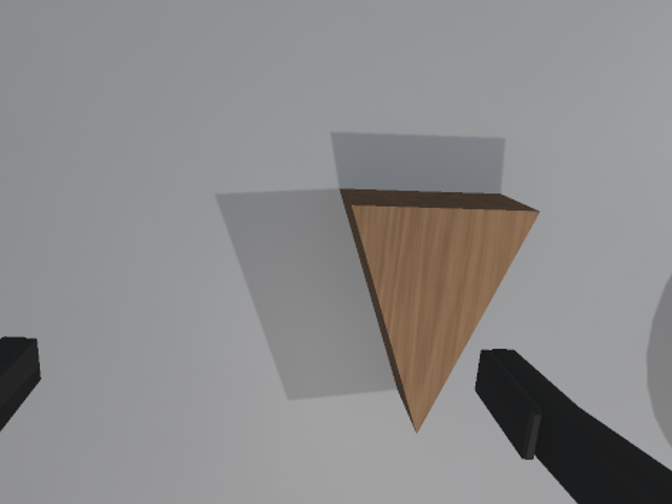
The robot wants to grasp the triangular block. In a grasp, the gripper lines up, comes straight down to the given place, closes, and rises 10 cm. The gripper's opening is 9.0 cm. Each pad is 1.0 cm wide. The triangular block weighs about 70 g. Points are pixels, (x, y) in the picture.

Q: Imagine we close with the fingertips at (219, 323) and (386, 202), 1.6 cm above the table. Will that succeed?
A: No
